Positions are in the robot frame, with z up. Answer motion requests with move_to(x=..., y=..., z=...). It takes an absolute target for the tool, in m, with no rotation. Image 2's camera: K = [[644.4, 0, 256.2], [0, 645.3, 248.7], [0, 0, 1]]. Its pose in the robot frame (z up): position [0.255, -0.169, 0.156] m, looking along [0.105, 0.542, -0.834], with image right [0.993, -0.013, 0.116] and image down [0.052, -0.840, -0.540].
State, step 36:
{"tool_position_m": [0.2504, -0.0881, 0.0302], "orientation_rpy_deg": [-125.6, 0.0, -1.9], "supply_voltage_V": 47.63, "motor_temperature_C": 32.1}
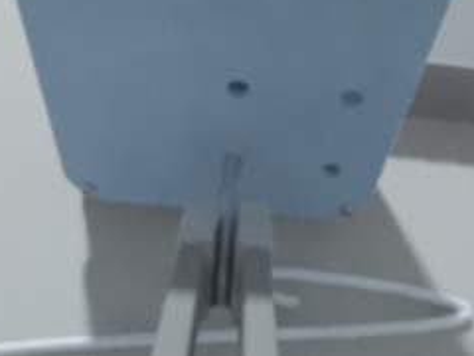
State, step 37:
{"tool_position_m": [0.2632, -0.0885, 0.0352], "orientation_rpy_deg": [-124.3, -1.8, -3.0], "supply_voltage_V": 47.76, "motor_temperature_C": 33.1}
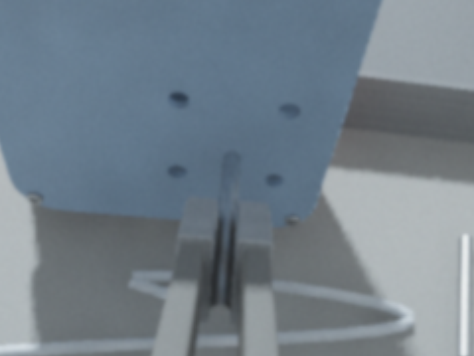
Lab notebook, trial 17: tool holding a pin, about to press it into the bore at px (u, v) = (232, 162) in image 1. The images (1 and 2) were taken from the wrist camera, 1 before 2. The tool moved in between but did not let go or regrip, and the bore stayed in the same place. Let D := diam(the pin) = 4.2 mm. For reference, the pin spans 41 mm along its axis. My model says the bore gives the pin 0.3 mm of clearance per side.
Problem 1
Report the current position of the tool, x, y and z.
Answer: [0.2632, -0.0885, 0.0352]

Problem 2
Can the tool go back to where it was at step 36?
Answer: move_to(x=0.2504, y=-0.0881, z=0.0302)

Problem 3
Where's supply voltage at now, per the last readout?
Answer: 47.76 V
